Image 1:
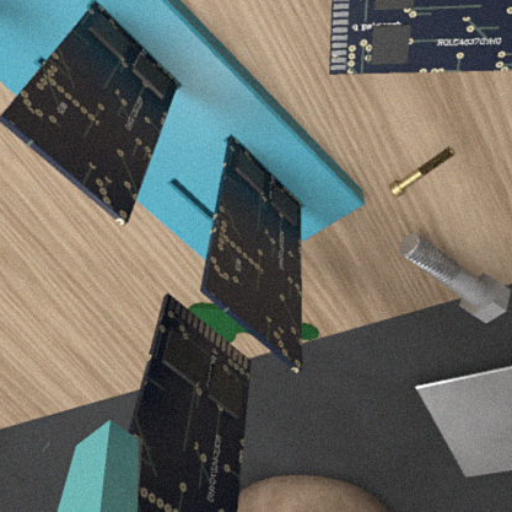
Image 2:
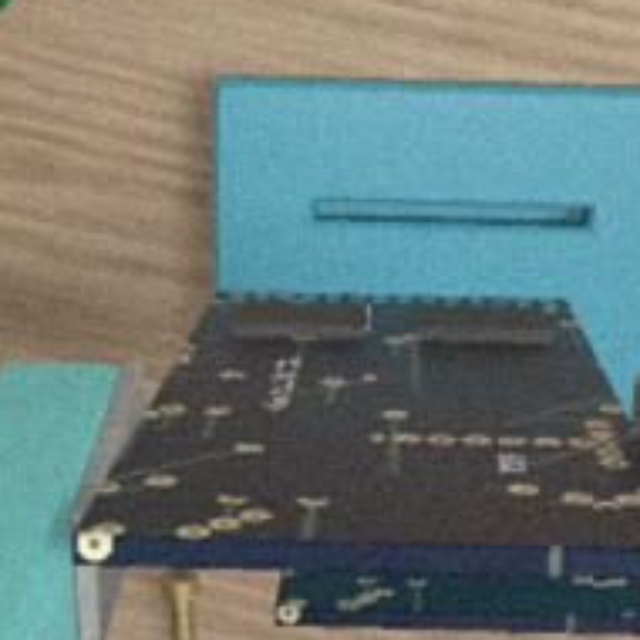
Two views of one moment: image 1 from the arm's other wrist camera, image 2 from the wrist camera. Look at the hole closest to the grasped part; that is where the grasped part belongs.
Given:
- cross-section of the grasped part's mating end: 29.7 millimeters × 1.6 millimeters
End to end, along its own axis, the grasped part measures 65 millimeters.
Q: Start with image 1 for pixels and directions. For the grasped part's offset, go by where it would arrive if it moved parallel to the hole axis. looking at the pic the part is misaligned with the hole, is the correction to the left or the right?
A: to the left
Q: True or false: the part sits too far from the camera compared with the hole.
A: True
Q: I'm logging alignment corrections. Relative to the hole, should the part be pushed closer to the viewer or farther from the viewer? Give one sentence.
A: It should be pushed closer to the viewer.
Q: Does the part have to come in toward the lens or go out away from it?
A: in
